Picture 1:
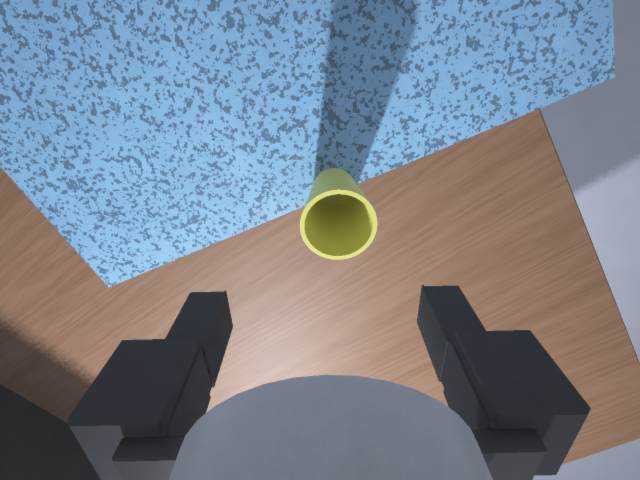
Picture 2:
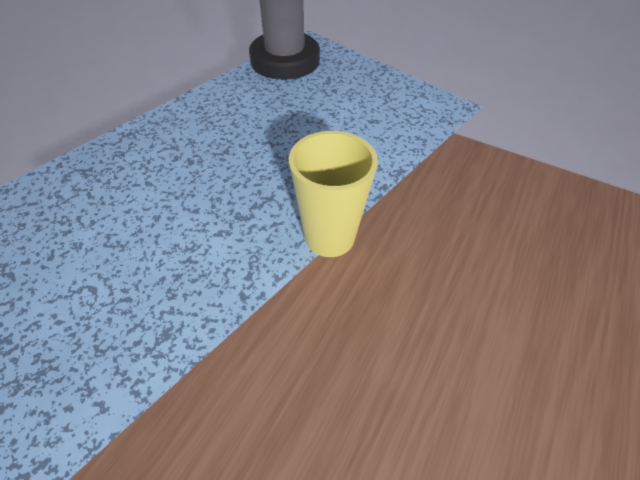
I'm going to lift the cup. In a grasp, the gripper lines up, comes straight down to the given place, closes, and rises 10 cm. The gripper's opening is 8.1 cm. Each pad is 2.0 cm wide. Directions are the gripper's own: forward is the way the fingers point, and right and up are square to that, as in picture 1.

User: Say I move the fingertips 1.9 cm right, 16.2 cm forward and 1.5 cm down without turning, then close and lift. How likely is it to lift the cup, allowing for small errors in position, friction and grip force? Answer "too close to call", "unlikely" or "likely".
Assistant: likely

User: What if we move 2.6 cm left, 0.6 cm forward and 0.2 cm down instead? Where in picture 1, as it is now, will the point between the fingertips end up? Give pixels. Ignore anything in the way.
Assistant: (264, 303)

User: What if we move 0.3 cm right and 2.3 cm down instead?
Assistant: (331, 346)

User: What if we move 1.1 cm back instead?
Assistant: (324, 324)

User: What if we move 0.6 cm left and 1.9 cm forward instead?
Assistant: (310, 281)

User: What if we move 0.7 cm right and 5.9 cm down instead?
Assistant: (339, 398)

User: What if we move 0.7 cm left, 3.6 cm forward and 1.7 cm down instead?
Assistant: (310, 289)

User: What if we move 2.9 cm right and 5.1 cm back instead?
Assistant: (424, 415)

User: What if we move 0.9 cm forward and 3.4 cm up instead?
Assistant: (322, 226)
